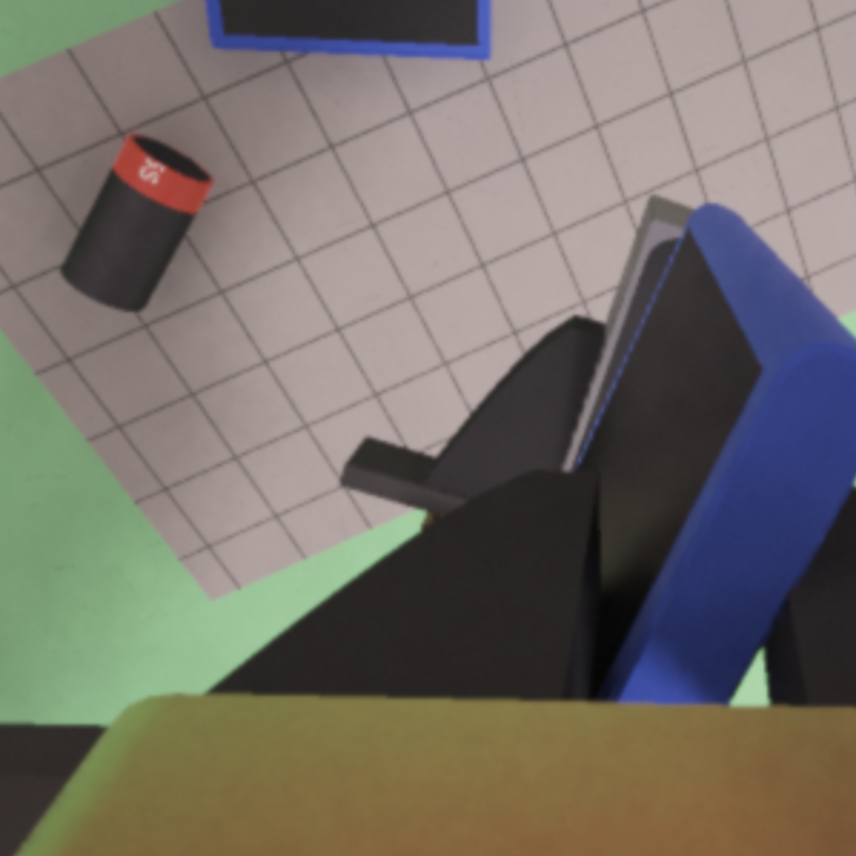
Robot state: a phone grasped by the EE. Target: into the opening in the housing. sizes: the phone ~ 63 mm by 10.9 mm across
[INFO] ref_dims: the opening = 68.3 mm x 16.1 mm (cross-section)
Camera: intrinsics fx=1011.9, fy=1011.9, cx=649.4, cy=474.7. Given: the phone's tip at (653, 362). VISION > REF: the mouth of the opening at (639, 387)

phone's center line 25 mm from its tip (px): (659, 401)
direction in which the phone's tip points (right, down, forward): [-0.03, -0.36, 0.93]
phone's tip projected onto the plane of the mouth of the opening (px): (652, 318)
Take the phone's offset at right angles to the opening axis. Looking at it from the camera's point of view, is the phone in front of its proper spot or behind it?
front
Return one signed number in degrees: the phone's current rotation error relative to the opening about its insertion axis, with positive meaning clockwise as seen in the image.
5
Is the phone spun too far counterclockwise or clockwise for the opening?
Clockwise
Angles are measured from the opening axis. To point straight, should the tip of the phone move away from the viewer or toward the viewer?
toward
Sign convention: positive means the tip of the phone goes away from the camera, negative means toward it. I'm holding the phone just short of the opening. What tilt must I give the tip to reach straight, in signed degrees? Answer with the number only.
-6
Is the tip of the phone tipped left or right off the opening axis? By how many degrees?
2° left
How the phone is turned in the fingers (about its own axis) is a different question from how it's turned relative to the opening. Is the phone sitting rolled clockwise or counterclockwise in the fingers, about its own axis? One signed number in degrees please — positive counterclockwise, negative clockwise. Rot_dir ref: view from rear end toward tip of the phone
-24
